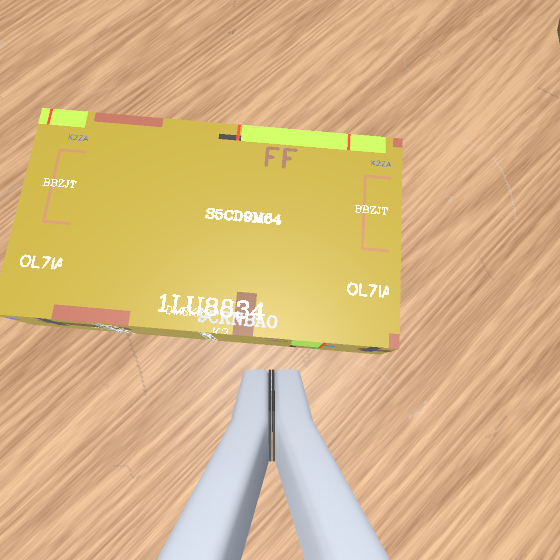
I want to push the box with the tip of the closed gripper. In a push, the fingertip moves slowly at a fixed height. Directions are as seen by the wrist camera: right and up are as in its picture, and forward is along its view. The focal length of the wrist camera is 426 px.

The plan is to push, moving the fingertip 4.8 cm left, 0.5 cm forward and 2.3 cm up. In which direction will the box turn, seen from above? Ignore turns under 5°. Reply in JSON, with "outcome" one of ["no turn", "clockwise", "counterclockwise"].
{"outcome": "clockwise"}

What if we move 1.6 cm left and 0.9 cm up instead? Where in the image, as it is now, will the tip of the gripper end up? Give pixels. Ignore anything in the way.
(214, 360)

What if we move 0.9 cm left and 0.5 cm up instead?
(238, 374)
